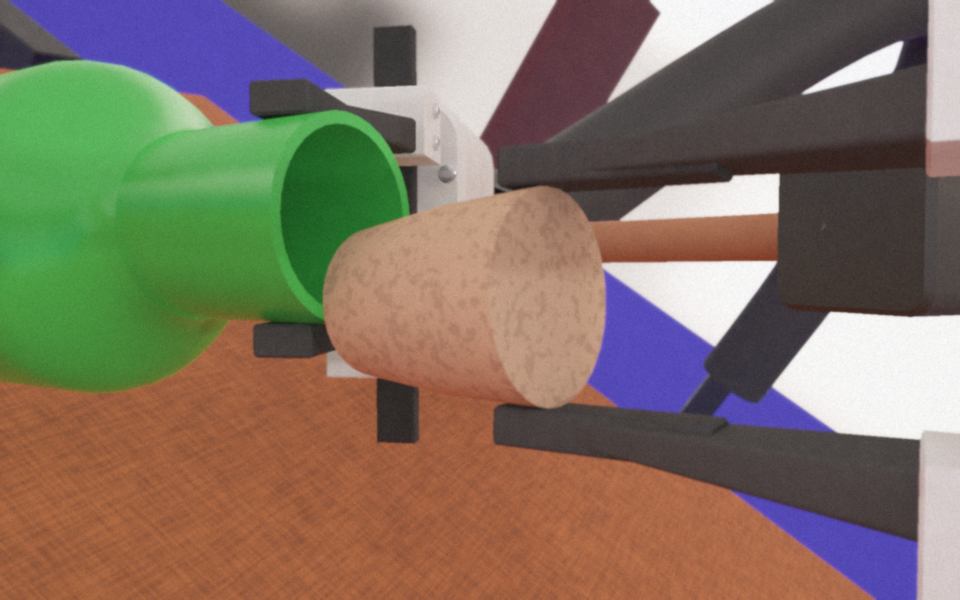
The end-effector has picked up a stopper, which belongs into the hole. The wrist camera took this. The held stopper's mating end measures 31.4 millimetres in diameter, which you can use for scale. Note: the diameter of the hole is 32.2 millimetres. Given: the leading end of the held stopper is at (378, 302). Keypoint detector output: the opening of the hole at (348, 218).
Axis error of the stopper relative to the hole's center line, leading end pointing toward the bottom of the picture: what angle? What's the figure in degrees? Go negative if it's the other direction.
3
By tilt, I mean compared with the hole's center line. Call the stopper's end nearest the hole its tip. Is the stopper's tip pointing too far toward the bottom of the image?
Yes
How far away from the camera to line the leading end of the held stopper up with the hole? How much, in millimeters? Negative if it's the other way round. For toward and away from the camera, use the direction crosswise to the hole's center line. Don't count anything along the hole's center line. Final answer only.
-6
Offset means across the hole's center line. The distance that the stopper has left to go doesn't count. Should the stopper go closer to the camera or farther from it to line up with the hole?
Closer
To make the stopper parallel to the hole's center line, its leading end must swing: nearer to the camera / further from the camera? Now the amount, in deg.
7° nearer
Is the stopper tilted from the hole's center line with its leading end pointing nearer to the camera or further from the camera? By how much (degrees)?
7° further
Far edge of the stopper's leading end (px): (426, 298)
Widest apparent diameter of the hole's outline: 188 px
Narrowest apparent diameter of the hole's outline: 122 px
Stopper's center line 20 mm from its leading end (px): (467, 299)
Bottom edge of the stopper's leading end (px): (382, 375)
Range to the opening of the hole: 13.4 cm
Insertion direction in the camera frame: [-0.87, -0.02, 0.50]
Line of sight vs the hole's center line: 50°
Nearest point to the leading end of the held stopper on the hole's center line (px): (356, 218)
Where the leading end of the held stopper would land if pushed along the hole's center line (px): (371, 301)
